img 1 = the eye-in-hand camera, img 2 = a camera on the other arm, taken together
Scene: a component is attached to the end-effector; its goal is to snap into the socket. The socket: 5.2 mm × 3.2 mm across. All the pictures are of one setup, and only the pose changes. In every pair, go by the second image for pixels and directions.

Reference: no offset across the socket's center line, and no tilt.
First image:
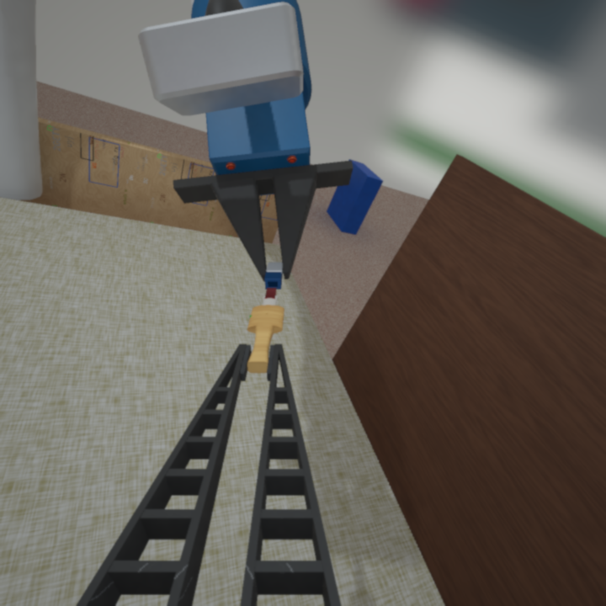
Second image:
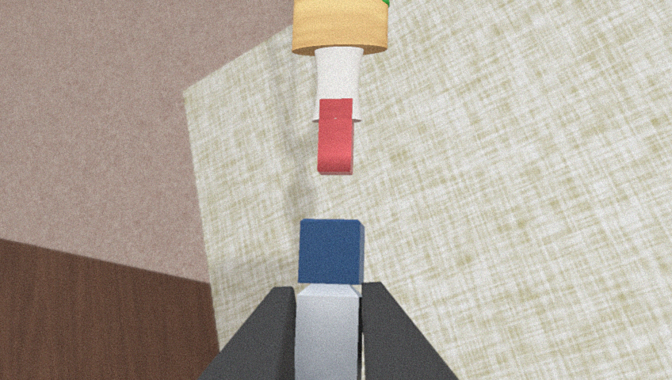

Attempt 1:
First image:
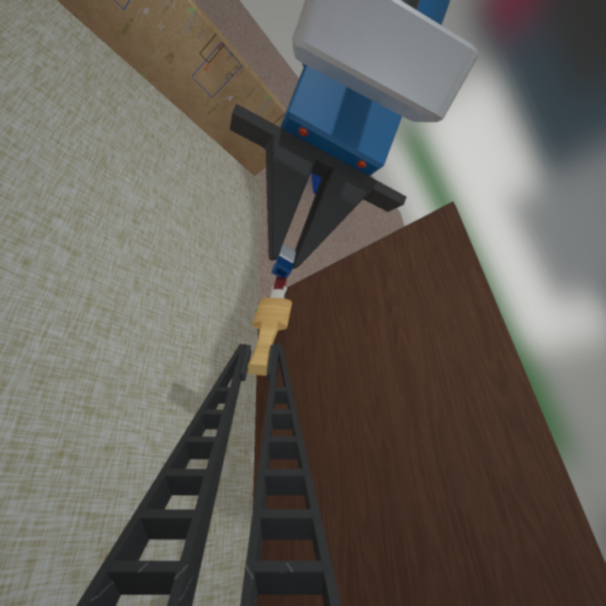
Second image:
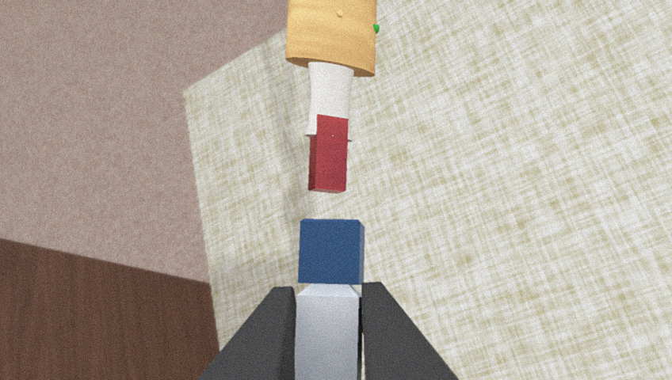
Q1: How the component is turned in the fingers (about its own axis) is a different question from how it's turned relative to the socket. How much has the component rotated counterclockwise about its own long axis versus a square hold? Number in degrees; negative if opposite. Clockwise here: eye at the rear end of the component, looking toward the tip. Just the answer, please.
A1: 0.3

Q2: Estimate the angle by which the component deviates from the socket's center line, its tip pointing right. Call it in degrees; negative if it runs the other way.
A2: -0.2

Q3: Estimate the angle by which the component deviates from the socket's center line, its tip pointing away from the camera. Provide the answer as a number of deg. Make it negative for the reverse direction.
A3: -0.1
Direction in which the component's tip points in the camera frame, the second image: [-0.03, 0.99, -0.17]

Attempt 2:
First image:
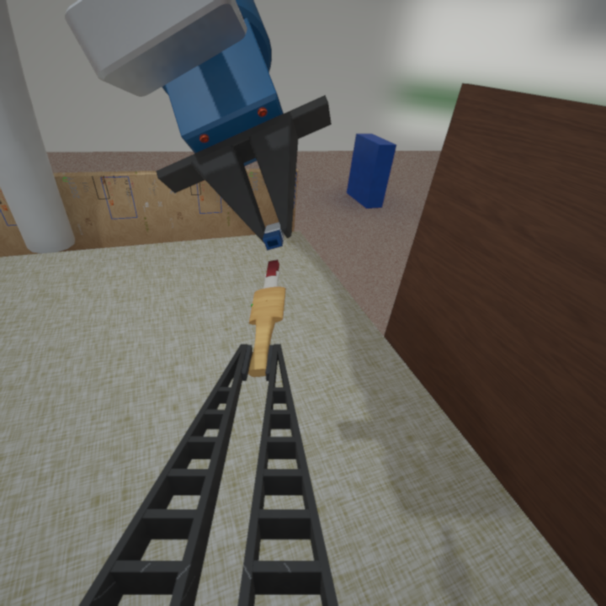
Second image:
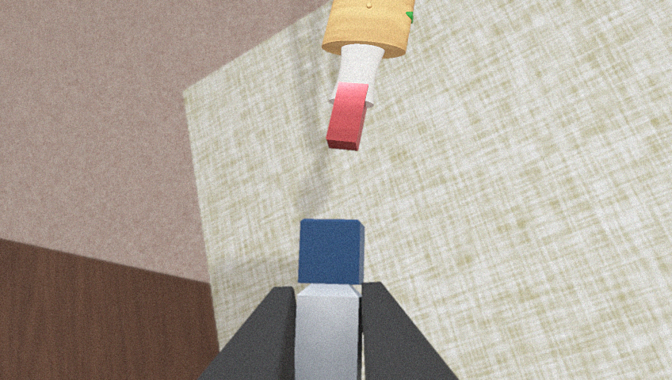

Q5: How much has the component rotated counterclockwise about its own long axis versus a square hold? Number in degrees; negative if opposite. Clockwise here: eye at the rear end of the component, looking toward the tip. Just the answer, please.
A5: 14.7

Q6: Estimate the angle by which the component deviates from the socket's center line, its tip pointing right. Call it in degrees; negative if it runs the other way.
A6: -9.4

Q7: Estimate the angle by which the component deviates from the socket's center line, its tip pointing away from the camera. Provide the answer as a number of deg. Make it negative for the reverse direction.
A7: -15.5
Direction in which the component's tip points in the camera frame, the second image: [-0.19, 0.89, -0.42]

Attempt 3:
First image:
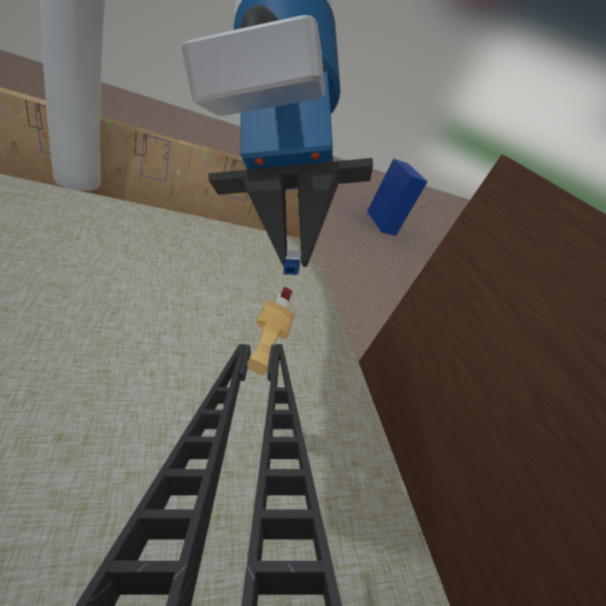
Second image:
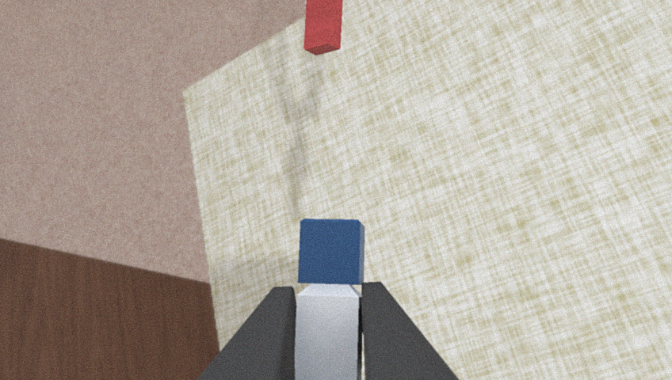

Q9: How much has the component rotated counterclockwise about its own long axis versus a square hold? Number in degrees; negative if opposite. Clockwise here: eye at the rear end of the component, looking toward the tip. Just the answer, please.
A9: -28.7

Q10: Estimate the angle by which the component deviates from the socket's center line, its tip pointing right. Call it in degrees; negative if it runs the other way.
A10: -1.0

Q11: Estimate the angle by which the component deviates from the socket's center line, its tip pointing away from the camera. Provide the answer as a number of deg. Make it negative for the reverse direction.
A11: 0.2
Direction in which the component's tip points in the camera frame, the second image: [-0.05, 0.99, -0.16]

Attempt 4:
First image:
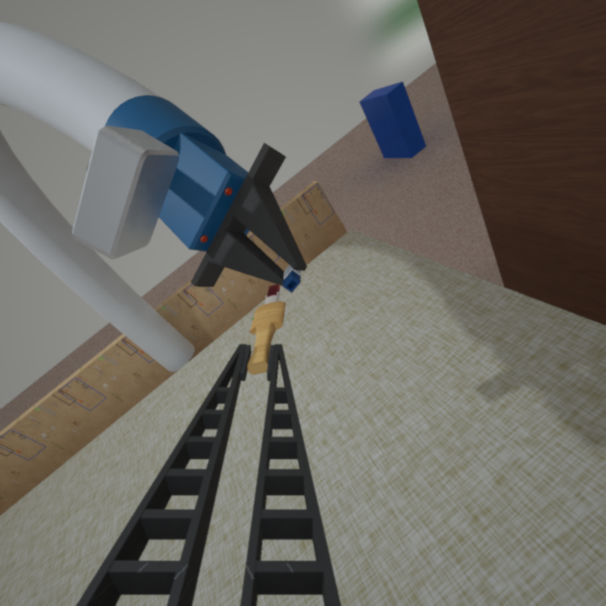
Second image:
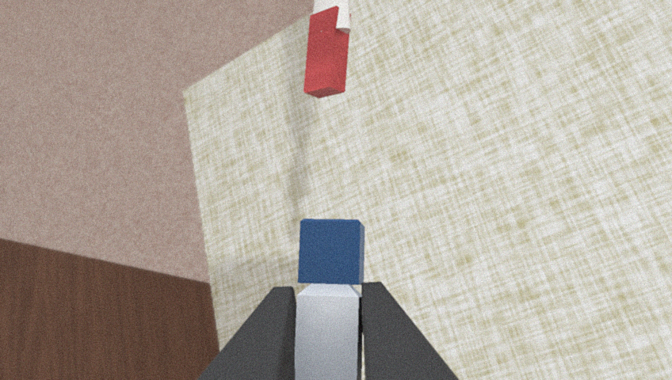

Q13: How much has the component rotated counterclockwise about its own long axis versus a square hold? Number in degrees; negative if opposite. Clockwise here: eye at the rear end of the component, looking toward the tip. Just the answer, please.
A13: 17.8

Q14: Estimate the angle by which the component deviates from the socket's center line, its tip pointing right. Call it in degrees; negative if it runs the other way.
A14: -2.5

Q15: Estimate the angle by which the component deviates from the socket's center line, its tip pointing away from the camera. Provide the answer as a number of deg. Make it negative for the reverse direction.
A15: 0.4
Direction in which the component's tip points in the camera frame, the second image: [-0.07, 0.98, -0.16]

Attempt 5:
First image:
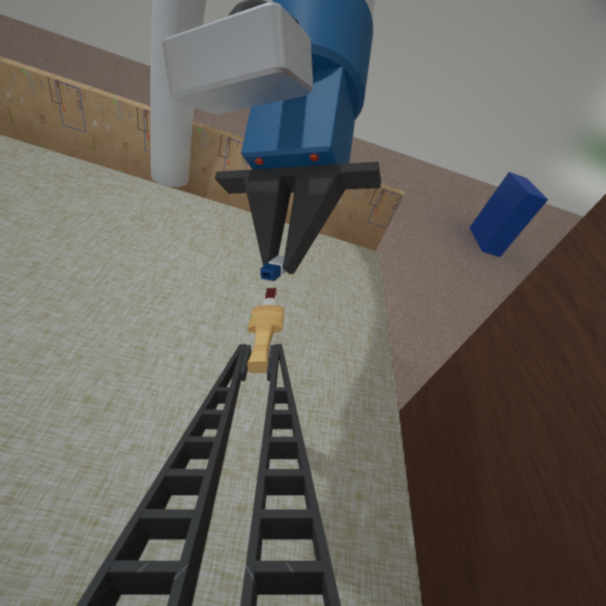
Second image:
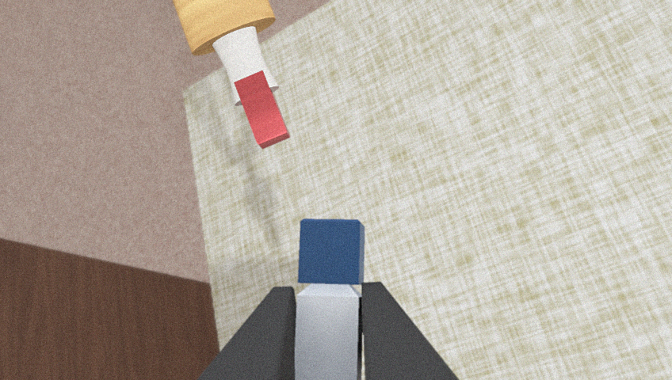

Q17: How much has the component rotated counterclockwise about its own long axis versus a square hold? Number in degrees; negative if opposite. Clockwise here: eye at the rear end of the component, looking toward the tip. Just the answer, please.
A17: 1.7

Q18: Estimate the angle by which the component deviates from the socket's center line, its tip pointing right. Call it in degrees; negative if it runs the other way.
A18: 22.9

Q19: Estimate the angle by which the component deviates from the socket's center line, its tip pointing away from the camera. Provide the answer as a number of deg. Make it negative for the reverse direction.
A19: -6.3
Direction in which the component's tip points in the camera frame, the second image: [0.37, 0.90, -0.23]
